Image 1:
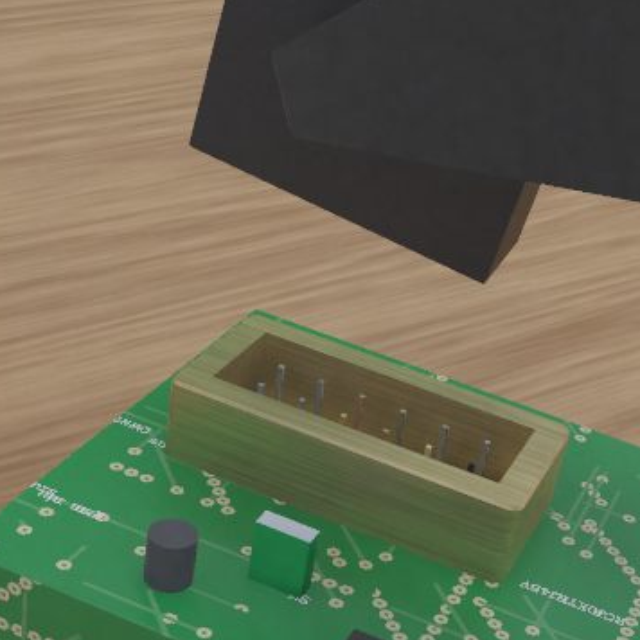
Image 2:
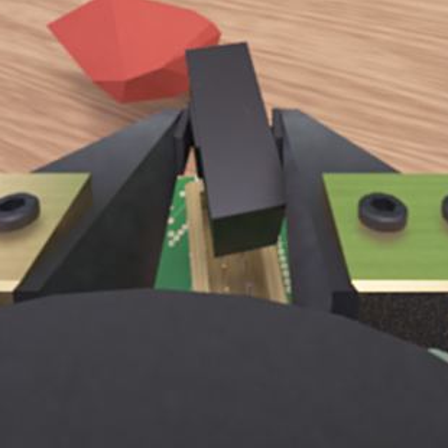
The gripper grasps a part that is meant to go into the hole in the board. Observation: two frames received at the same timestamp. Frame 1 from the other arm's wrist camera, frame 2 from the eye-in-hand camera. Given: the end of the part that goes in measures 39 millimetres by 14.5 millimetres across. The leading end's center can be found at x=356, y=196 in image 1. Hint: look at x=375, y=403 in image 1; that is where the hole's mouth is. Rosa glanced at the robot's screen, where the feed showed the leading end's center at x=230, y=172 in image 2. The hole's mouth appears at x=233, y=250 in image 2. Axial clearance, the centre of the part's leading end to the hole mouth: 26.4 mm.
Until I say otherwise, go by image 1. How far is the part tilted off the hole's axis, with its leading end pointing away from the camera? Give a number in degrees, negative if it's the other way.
+2
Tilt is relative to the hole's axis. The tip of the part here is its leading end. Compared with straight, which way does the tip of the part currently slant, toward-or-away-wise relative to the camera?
Away from the camera
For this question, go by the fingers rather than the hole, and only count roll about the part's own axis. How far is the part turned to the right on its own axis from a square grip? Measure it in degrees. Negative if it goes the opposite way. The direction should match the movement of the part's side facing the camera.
+12
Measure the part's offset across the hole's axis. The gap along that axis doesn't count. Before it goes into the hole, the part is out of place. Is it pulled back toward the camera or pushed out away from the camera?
Pushed out
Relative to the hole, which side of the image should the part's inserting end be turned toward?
Right
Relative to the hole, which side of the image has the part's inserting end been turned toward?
Left
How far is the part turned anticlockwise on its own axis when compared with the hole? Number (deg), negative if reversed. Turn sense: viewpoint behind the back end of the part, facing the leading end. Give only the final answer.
+3
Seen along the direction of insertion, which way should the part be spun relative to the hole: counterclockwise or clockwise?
It should be spun clockwise.
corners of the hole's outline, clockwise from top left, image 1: x=212, y=376, x=266, y=332, x=535, y=429, x=498, y=483
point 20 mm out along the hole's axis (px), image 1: x=402, y=265
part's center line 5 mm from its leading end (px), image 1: x=368, y=160
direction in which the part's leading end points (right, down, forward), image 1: [-0.32, 0.78, 0.55]
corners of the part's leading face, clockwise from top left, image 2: x=191, y=112, x=243, y=104, x=277, y=245, x=214, y=258
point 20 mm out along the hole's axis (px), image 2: x=232, y=213
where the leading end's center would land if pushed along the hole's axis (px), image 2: x=231, y=224
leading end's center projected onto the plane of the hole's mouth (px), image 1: x=325, y=381
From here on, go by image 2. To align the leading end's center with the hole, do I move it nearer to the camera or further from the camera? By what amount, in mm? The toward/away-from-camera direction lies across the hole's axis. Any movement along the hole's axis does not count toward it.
8 mm nearer
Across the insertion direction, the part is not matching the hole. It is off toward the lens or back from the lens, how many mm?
Back from the lens, 8 mm.
